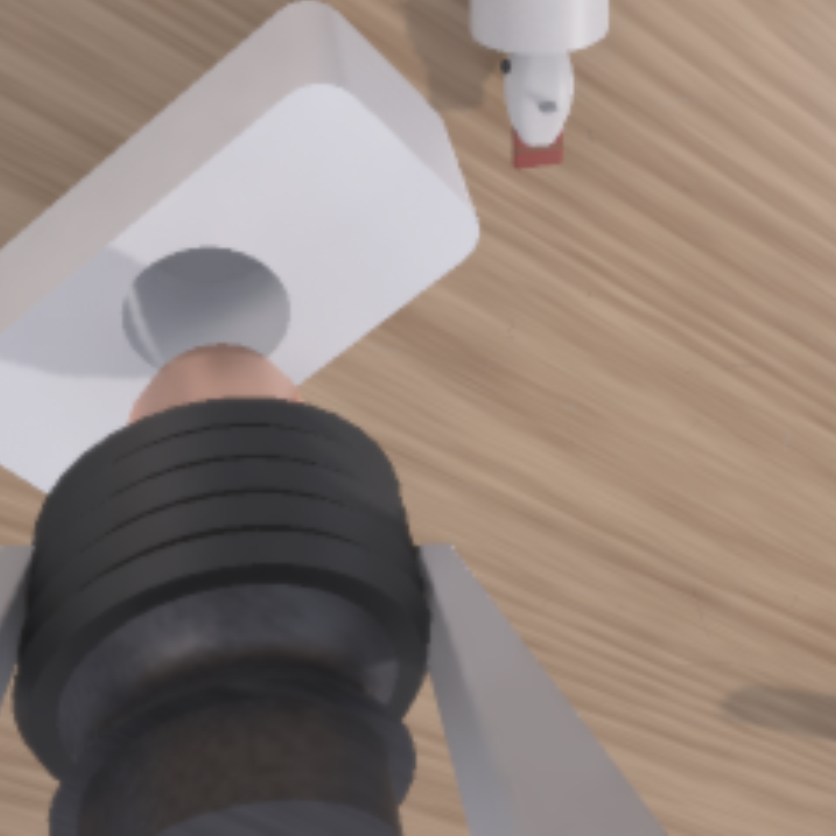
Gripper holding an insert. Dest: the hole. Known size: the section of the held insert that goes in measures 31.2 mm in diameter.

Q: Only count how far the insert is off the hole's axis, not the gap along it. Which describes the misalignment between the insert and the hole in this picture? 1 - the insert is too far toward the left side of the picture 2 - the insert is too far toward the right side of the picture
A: 2
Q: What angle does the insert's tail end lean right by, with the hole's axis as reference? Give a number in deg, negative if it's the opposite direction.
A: +4
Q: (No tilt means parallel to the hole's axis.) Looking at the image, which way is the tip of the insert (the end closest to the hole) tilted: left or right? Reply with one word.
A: left
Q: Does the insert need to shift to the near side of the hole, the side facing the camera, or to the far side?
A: near
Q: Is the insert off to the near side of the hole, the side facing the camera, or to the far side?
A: far
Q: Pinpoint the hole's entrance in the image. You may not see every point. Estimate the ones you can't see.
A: (206, 315)
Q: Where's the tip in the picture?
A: (215, 395)
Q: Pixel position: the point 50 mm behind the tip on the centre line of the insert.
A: (230, 664)
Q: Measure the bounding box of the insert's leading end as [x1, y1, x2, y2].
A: [147, 343, 281, 444]
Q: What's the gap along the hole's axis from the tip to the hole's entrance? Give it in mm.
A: 10.6 mm
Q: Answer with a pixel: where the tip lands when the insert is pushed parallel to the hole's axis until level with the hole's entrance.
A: (216, 354)
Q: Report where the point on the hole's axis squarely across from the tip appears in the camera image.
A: (204, 355)
